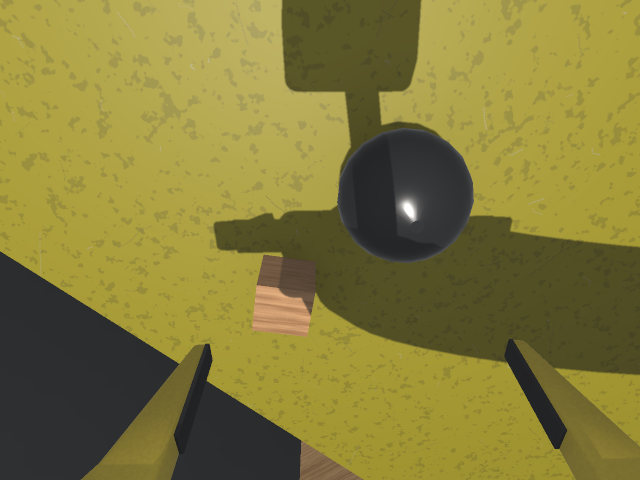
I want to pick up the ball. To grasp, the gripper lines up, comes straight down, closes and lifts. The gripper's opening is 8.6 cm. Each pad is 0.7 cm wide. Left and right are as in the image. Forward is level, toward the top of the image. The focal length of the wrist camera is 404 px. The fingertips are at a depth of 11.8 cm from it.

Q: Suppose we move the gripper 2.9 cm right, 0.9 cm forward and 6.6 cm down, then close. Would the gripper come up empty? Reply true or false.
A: true
